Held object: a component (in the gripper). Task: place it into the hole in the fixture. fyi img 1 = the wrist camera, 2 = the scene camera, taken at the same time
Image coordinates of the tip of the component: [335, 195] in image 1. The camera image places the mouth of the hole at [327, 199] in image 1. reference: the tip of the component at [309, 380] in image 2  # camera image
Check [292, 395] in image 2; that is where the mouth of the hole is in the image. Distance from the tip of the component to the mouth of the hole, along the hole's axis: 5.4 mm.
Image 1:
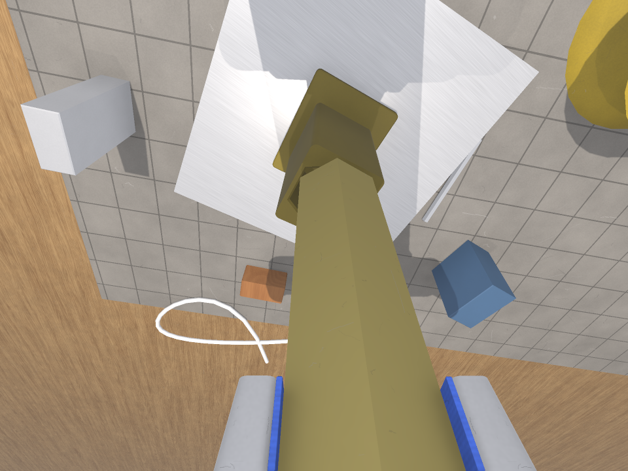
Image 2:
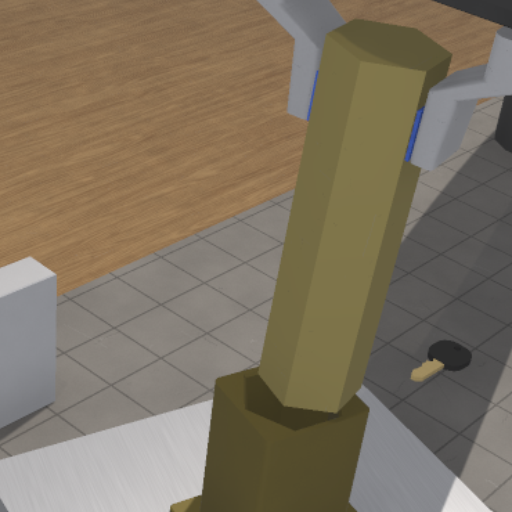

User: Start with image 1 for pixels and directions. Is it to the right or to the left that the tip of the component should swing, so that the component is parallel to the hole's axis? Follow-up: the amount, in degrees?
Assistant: Right, 2°

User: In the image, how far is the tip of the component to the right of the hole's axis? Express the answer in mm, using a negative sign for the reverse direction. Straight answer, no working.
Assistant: 3.8

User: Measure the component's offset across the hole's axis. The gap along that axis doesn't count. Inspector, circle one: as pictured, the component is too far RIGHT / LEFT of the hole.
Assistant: Right

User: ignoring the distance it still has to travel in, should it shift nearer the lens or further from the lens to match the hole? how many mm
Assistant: further from the lens, 5.0 mm
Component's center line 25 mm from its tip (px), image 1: [338, 225]
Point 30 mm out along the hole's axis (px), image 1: [327, 234]
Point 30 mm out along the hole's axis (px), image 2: [303, 328]
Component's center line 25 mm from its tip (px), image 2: [322, 325]
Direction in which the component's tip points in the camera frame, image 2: [-0.15, 0.77, 0.61]
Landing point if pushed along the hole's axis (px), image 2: [307, 392]
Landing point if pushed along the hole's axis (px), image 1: [335, 190]

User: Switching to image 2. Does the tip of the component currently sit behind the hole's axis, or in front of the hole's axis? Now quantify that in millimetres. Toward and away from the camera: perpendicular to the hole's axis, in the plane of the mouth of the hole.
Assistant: Behind, 3.3 mm

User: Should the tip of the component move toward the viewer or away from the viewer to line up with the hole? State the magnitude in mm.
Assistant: Toward, 3.3 mm
